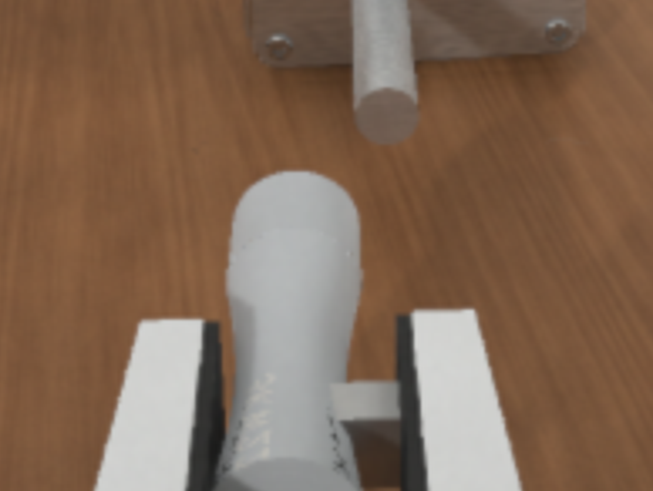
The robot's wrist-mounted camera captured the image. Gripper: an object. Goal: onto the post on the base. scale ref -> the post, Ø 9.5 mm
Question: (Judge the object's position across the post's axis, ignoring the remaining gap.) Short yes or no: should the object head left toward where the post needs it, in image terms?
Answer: No

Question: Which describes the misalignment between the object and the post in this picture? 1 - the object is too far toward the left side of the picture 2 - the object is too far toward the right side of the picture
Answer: 1

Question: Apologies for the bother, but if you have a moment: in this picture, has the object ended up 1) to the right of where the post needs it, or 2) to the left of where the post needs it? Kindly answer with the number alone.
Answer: 2

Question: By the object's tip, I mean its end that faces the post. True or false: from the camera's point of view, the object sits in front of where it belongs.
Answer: False

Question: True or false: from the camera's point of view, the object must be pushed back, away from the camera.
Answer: False

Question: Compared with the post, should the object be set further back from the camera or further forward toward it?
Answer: Further forward
